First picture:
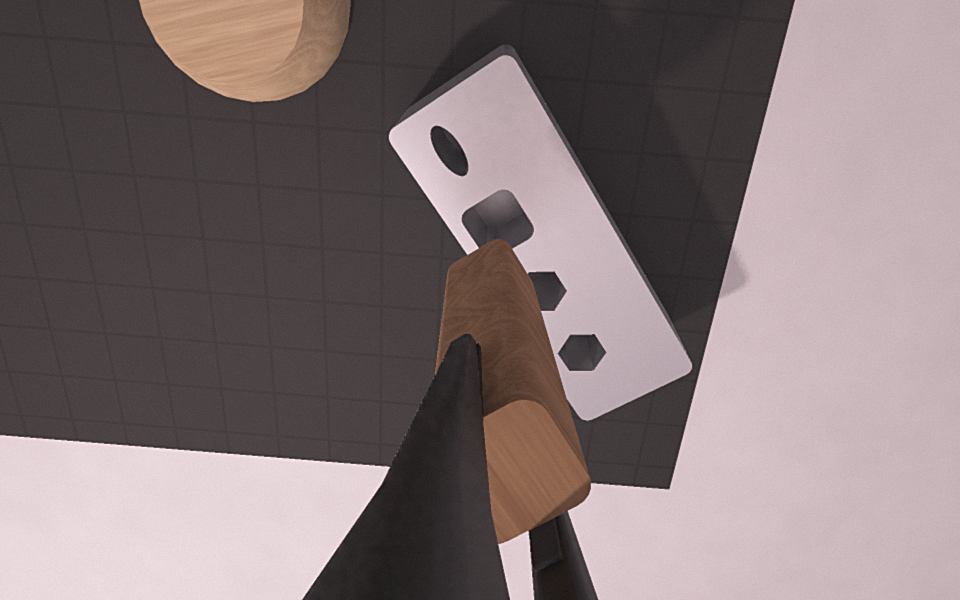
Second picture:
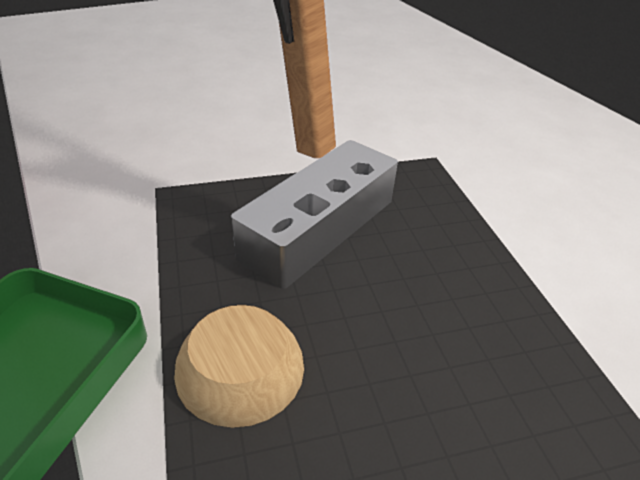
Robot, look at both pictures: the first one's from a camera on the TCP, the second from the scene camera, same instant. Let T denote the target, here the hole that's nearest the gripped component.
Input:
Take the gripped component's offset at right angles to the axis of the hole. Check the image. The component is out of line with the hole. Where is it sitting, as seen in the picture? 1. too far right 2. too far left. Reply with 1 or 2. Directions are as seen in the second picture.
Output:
1
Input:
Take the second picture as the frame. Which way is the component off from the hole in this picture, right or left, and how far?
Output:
Right, 1.6 mm
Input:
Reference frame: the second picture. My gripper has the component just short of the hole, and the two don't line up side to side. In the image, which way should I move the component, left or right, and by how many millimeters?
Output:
Left, 1.6 mm
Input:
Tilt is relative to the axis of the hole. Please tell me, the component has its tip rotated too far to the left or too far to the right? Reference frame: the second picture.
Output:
Too far to the right.
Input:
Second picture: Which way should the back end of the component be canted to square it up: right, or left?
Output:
It should be canted right.
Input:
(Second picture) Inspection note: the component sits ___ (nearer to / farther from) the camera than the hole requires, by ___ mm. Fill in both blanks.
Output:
Nearer to, 1.1 mm
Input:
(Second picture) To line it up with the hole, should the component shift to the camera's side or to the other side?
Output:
the other side
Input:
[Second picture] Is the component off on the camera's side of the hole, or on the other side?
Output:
the camera's side
